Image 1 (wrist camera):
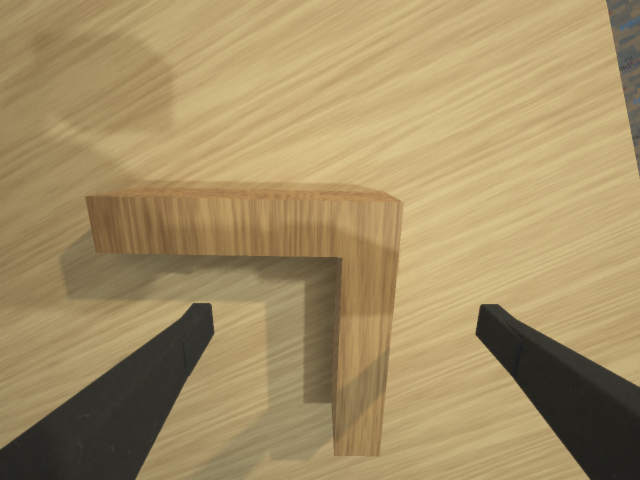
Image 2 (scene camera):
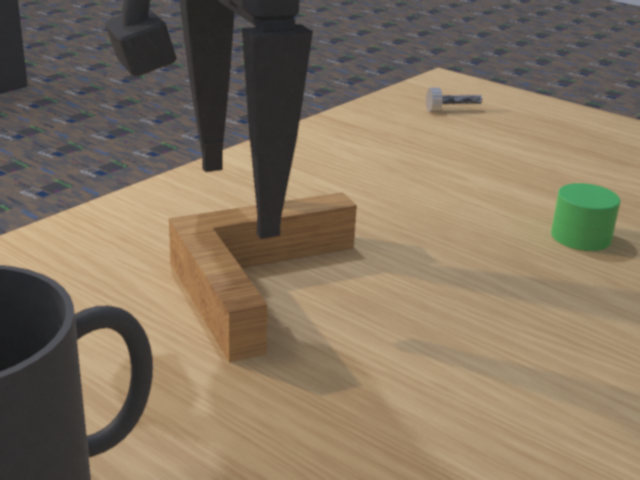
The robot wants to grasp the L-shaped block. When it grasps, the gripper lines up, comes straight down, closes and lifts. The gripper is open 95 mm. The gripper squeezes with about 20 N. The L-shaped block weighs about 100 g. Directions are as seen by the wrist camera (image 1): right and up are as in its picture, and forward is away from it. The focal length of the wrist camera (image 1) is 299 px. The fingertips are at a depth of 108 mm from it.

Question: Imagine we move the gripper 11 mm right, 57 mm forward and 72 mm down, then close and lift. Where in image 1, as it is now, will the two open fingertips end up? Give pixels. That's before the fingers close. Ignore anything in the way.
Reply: [270, 422] and [443, 422]

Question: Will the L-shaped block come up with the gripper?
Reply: Yes

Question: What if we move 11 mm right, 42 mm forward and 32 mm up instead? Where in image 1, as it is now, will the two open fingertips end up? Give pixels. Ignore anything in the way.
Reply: [265, 232] and [454, 233]

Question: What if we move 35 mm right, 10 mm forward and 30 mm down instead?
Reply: [310, 388] and [551, 388]
